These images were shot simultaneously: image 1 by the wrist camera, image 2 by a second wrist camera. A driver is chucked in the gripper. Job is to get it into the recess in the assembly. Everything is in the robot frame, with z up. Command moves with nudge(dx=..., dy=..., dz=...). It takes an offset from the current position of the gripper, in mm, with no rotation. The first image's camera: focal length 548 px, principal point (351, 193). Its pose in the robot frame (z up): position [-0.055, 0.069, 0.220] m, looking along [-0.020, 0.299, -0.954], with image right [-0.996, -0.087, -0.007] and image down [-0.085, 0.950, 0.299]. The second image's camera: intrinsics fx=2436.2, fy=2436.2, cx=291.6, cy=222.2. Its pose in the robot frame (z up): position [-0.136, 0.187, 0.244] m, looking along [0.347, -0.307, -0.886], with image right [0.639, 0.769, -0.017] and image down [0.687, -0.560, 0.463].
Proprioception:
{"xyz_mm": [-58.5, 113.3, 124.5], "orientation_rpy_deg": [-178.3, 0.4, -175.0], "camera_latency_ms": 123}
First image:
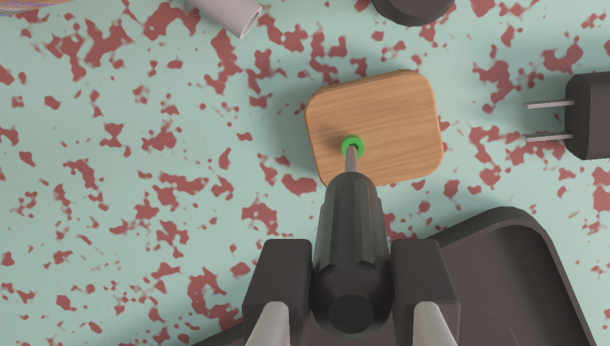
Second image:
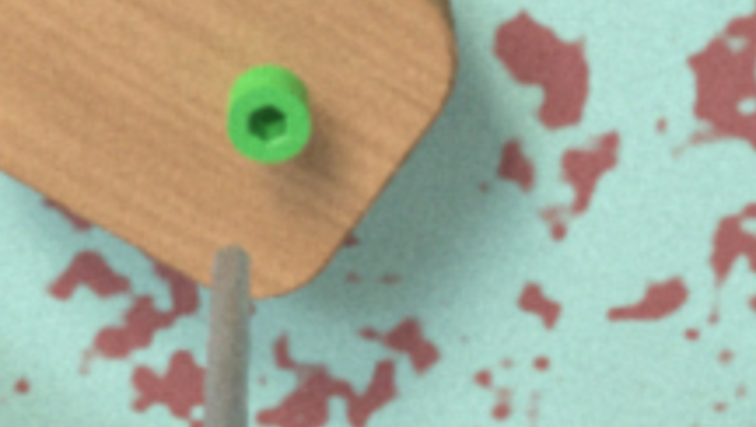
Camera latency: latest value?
123 ms
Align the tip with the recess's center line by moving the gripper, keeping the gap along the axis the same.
nudge(dx=-0.8, dy=4.5, dz=0.0)
